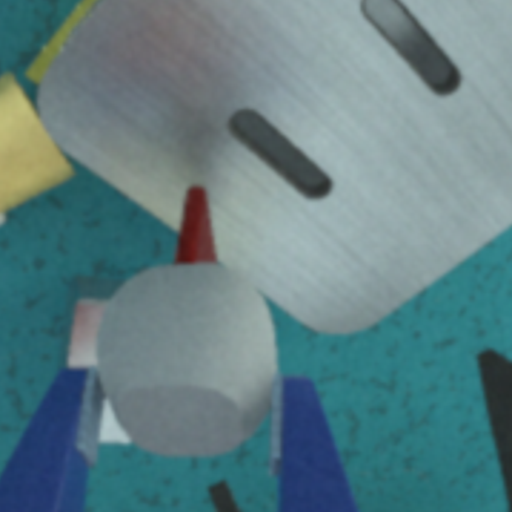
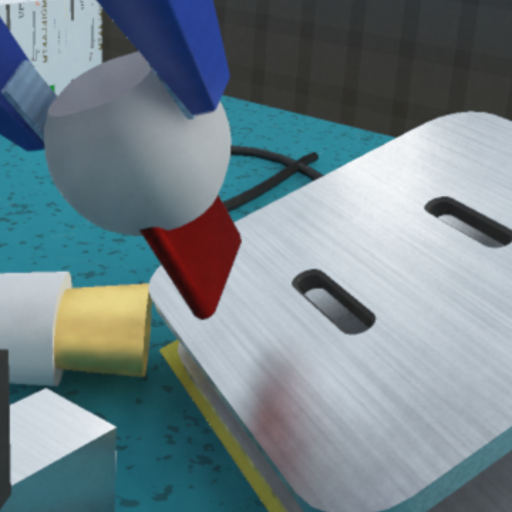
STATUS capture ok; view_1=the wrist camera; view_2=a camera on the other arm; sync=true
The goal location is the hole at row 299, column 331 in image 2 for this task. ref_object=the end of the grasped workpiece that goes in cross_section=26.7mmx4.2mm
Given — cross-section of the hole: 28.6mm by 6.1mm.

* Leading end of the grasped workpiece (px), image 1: [204, 233]
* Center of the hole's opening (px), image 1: [282, 156]
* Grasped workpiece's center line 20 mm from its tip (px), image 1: [195, 300]
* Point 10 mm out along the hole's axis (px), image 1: [287, 178]
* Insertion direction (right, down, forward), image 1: [-0.04, -0.71, 0.70]
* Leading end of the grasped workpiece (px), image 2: [220, 276]
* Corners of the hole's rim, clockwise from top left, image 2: [291, 280], [313, 268], [376, 320], [352, 335]
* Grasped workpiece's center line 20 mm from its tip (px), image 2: [176, 203]
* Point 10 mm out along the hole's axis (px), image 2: [319, 263]
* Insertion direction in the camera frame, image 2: [0.24, 0.83, 0.49]
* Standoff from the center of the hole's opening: 15.3 mm
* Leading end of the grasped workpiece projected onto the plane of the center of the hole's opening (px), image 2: [243, 332]
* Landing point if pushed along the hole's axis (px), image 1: [203, 196]
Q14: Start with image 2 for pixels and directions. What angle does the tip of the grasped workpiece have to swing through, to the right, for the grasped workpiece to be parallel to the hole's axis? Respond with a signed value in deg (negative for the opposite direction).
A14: -6.8
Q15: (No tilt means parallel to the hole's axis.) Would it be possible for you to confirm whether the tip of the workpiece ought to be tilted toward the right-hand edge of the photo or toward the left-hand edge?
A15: It ought to be tilted toward the left-hand edge.
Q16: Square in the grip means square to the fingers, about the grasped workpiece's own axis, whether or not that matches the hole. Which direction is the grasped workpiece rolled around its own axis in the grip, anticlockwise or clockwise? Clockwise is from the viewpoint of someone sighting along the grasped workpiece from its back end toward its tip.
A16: Anticlockwise
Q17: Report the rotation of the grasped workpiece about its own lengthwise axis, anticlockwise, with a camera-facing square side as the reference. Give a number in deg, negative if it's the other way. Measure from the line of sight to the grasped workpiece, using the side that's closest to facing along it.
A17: -33.7
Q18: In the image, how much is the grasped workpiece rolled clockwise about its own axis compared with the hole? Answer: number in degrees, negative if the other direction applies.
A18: 40.5
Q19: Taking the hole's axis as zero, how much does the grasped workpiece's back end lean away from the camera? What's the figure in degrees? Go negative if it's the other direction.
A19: -1.7
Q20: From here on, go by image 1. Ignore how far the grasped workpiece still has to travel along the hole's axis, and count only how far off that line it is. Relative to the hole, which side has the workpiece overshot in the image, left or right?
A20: Left
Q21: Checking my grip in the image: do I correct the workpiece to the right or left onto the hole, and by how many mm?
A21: Right, 18.7 mm
